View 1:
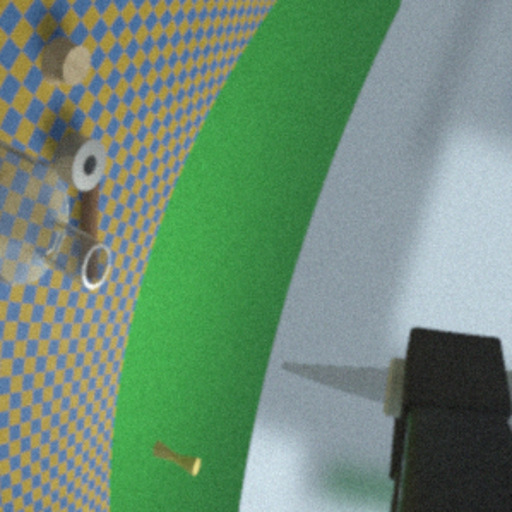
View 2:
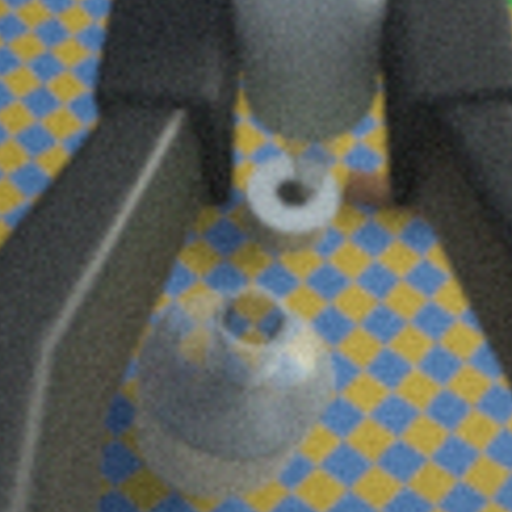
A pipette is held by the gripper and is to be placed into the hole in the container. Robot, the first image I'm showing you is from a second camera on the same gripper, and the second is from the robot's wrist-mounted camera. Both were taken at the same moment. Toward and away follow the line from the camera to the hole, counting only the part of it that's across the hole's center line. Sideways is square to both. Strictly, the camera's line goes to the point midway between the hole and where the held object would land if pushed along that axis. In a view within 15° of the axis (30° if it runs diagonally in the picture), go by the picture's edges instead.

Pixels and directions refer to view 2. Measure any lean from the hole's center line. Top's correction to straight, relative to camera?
3° away from the camera.

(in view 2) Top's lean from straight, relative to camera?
3° toward the camera.

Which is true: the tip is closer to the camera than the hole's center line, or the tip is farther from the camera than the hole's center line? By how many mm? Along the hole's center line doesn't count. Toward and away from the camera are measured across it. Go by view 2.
5 mm closer

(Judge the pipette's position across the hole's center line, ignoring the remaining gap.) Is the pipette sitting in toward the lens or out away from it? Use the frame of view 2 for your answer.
in

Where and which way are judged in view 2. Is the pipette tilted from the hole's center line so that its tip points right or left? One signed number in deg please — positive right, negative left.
8
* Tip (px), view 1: (283, 365)
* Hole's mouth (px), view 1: (97, 266)
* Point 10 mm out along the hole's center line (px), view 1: (120, 278)
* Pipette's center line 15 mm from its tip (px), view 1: (341, 378)
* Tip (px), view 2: (310, 195)
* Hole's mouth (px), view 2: (253, 318)
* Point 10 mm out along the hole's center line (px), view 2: (259, 301)
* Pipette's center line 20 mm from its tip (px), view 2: (309, 119)
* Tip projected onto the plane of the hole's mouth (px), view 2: (258, 342)
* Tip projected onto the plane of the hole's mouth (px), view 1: (87, 278)

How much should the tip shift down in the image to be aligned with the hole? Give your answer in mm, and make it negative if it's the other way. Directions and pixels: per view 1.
-4

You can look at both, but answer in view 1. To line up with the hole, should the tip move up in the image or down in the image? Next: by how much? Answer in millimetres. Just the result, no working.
4 mm up
